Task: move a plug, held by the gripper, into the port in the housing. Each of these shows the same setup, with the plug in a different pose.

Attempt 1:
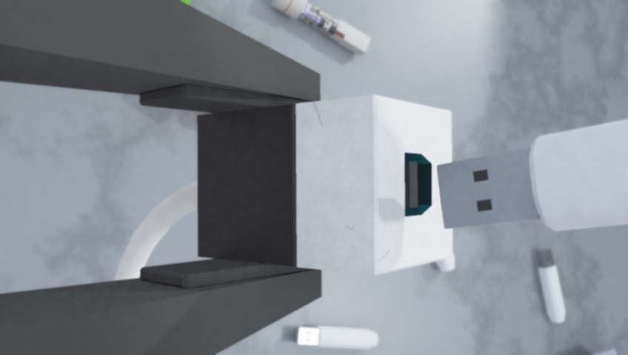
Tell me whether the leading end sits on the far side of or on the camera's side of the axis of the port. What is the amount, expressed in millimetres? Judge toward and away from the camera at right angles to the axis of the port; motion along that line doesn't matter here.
2.9 mm to the camera's side
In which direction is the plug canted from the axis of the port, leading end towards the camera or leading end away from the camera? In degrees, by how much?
1° away
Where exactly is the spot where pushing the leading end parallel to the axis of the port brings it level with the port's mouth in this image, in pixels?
(408, 197)

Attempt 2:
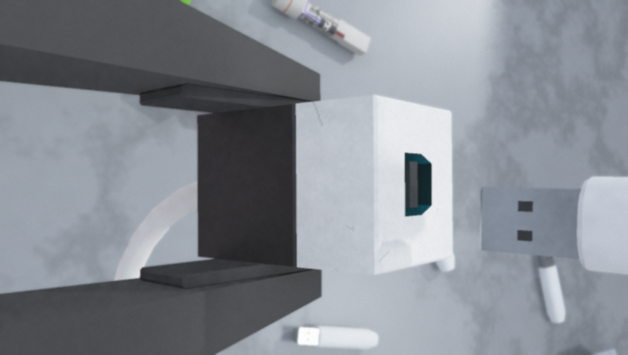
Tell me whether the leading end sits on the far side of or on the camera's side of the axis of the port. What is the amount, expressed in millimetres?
1.7 mm to the far side
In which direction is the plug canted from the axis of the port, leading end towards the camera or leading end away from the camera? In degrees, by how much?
0°
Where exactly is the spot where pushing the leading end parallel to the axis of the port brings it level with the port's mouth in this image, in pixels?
(424, 215)

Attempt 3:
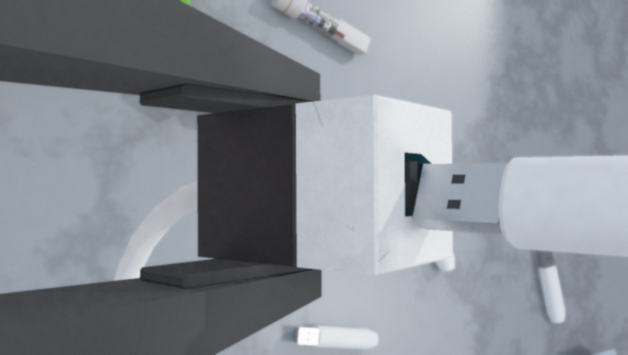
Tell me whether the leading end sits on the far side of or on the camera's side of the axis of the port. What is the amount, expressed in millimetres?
1.1 mm to the far side
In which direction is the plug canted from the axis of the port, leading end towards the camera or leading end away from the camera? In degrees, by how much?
1° towards
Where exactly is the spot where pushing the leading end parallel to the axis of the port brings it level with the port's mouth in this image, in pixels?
(422, 200)

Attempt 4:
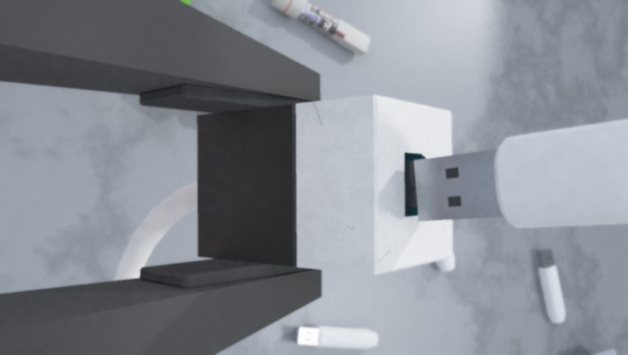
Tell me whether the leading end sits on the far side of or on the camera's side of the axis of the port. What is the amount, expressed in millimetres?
1.2 mm to the camera's side
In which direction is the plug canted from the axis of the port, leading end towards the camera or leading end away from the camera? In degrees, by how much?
5° away
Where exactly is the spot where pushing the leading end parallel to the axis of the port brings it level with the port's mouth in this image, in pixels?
(414, 190)

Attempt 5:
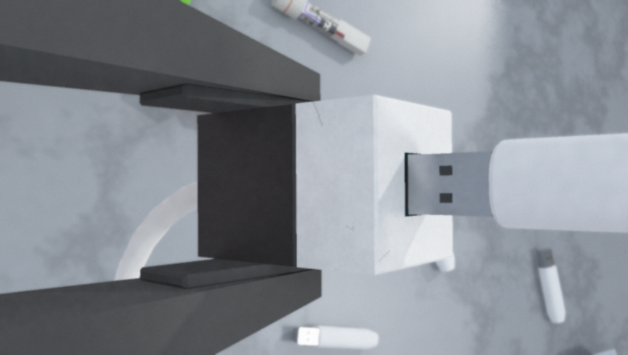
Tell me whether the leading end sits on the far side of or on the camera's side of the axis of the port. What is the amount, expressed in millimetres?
0.0 mm
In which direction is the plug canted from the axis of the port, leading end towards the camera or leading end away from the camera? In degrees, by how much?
0°
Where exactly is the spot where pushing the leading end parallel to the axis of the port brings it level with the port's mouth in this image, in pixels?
(418, 184)

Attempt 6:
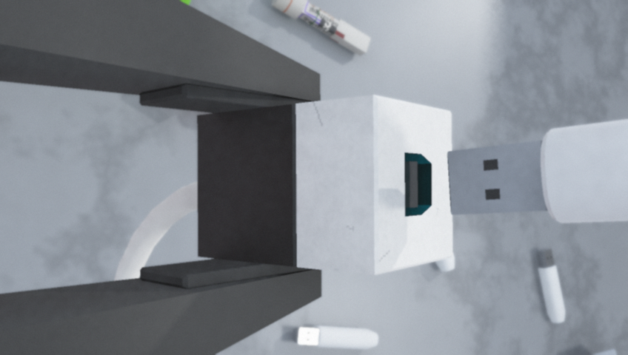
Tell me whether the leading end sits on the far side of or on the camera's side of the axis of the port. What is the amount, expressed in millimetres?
1.5 mm to the camera's side
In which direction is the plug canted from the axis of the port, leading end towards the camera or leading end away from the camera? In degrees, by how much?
0°
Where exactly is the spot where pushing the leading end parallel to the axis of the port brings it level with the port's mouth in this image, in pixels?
(413, 184)

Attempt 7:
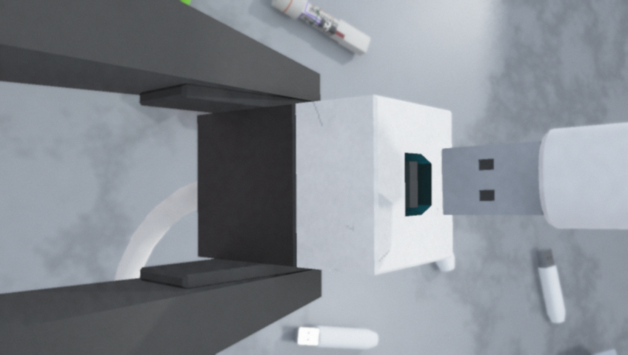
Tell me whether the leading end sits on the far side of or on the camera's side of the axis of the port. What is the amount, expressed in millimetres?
5.0 mm to the camera's side
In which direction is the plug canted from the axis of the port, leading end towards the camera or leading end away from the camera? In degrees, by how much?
0°
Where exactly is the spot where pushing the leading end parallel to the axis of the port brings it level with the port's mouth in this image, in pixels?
(400, 182)

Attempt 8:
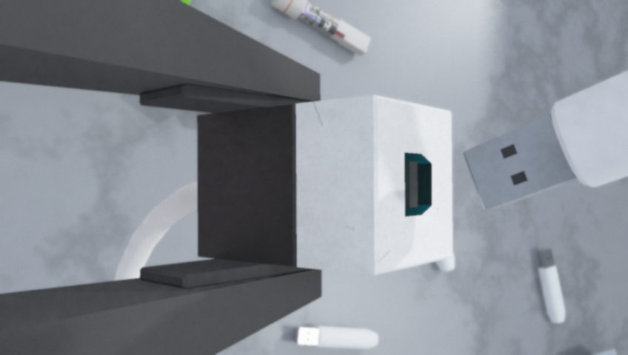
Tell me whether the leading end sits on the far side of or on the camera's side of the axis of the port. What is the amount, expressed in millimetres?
1.9 mm to the far side
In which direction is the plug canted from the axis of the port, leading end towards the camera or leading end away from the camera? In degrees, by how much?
1° away
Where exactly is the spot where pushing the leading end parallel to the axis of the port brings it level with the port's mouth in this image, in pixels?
(425, 181)
